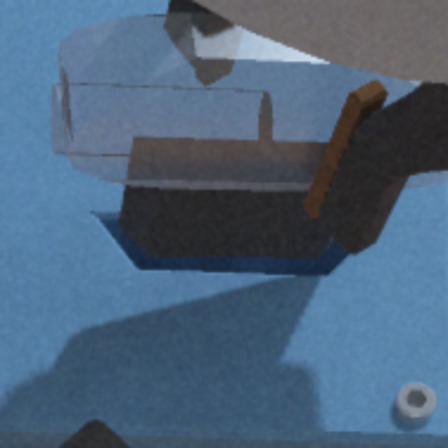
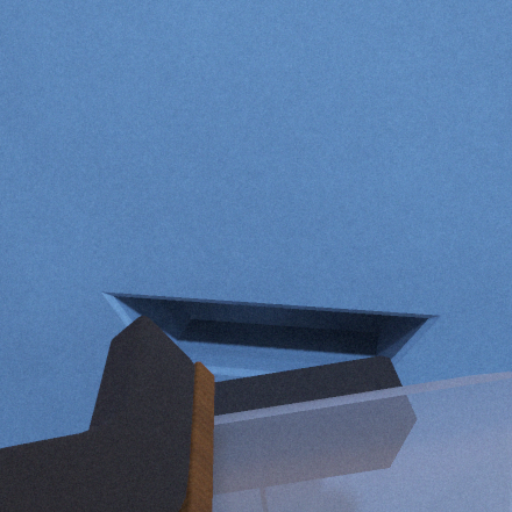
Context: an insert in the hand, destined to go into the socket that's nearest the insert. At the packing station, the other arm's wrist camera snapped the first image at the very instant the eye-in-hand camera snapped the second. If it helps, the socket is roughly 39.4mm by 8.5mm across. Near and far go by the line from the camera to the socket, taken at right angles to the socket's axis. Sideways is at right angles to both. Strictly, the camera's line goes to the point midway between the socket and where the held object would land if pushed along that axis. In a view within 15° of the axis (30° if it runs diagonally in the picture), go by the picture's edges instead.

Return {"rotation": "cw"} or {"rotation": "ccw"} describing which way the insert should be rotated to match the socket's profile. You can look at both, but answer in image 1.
{"rotation": "cw"}

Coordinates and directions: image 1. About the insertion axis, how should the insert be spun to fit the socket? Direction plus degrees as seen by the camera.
CW 10°

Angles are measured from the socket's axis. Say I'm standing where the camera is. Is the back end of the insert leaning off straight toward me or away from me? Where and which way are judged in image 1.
Away

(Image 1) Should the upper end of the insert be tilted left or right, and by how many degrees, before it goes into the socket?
Left, 11 degrees

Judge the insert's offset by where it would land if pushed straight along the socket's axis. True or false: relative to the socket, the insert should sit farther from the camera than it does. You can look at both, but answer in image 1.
True

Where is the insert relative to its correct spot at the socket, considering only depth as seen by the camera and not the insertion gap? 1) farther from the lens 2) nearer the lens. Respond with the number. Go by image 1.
2
